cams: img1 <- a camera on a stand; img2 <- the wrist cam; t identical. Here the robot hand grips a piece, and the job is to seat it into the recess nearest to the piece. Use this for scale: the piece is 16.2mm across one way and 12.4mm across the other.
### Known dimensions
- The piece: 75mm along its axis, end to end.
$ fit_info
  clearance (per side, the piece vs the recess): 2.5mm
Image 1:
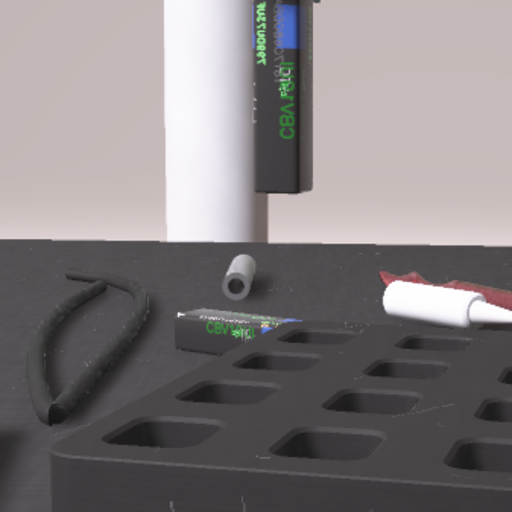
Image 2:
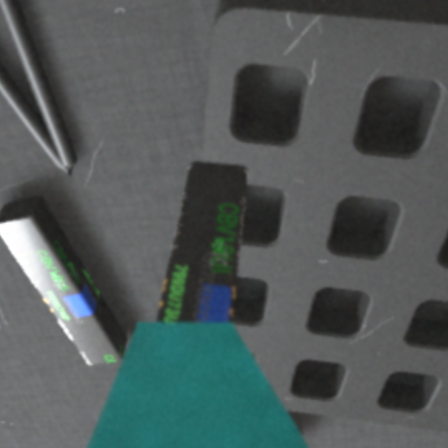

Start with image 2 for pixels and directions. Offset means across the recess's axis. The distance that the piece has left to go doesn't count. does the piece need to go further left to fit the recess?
no
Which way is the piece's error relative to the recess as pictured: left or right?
Left
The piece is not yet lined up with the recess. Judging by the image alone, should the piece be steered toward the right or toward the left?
Toward the right
